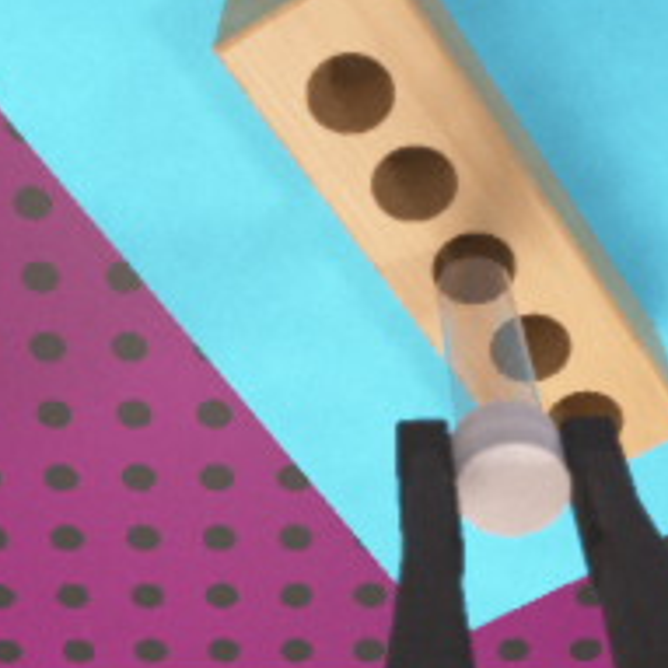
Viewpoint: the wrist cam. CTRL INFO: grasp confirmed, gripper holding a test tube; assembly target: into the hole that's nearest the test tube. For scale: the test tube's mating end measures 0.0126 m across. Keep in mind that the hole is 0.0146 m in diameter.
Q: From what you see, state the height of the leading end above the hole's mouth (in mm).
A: 4.6
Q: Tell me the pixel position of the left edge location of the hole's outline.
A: (432, 276)
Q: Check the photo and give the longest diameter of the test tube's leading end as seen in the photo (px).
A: 68
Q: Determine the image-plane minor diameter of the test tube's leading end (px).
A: 57
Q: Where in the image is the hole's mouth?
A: (474, 268)
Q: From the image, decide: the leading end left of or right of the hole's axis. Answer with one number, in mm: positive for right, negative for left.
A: -0.8
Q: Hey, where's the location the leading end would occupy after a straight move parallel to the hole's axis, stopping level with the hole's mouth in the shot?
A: (470, 271)
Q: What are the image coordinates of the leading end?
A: (472, 286)
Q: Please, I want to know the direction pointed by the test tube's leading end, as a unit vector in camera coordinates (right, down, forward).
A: [-0.01, -0.36, 0.93]
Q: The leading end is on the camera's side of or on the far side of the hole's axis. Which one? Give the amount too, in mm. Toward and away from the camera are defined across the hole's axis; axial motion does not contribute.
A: 0.3 mm to the far side
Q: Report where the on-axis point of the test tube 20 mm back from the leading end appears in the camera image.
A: (486, 358)
